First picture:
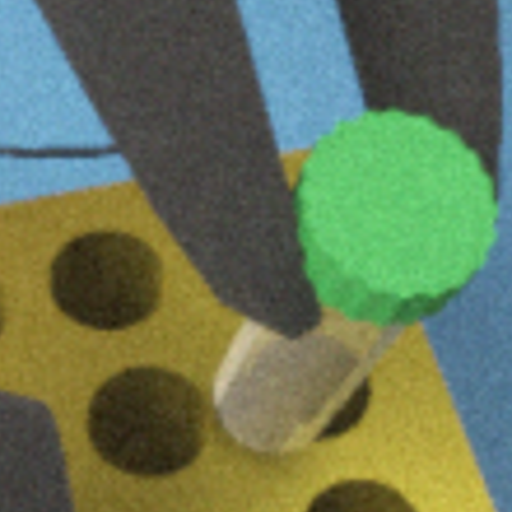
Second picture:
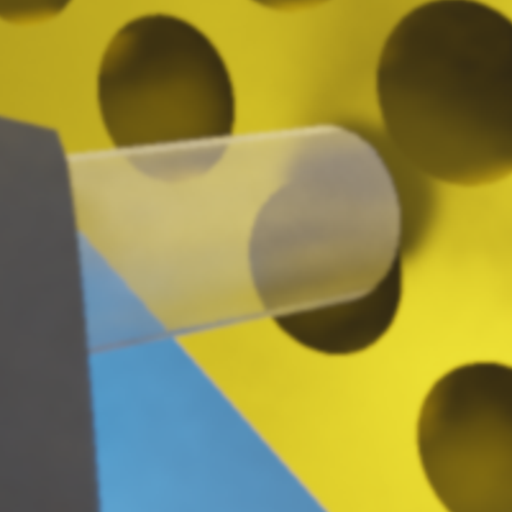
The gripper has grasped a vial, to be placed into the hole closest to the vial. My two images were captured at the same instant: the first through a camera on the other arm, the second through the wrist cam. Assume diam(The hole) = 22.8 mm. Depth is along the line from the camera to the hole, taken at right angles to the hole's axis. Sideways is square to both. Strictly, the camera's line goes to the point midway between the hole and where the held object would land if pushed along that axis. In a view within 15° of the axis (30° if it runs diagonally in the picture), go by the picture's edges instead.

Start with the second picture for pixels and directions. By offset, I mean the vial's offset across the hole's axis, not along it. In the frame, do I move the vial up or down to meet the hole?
down

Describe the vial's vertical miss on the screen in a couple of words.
Too far up

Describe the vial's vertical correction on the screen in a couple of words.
Move it down

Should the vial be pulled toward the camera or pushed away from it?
pushed

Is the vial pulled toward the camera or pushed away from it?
pulled

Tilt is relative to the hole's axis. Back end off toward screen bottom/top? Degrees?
Toward screen top, 9°

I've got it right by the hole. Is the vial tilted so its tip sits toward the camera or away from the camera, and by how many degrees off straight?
Tip toward the camera, 6°

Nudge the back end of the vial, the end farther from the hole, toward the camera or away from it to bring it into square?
Toward the camera
